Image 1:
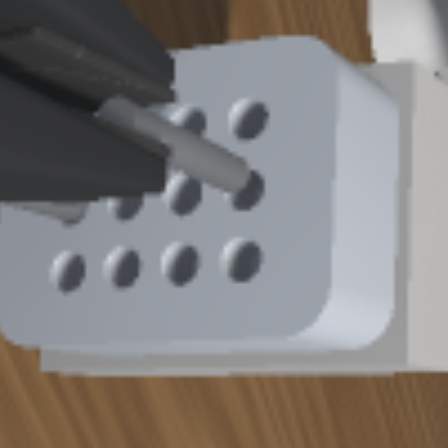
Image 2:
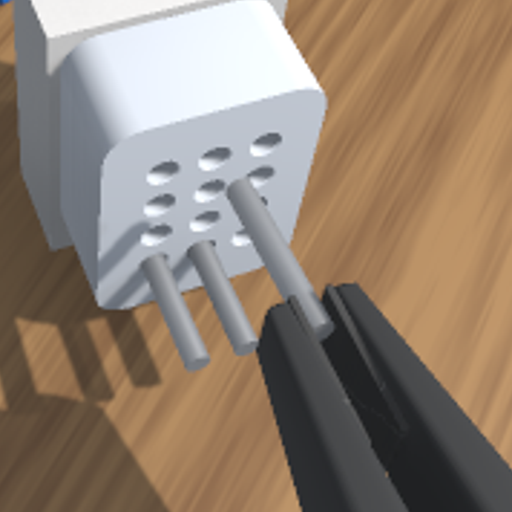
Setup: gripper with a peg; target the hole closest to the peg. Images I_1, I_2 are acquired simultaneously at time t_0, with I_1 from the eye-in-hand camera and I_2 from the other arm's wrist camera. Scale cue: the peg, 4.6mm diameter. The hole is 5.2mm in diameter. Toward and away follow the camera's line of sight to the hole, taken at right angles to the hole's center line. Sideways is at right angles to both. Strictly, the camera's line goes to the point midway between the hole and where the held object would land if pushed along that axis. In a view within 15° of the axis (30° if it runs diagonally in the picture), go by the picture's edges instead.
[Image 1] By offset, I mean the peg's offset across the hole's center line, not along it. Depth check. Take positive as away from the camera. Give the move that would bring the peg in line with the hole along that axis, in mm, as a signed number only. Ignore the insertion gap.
+2.9

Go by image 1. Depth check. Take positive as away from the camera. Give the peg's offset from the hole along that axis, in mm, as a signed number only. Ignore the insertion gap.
-2.9

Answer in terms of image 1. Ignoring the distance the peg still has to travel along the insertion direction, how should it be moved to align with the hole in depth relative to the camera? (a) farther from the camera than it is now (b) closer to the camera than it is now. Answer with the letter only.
a

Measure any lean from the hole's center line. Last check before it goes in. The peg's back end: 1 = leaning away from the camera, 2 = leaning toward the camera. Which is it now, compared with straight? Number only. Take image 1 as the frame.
2

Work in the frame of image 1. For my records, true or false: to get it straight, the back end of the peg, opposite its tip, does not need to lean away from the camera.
False

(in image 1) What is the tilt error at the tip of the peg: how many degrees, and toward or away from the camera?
4° away from the camera

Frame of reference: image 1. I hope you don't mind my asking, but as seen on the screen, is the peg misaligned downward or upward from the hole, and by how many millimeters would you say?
Upward, 1.1 mm

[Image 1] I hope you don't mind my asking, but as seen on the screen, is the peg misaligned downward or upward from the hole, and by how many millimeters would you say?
Upward, 1.1 mm
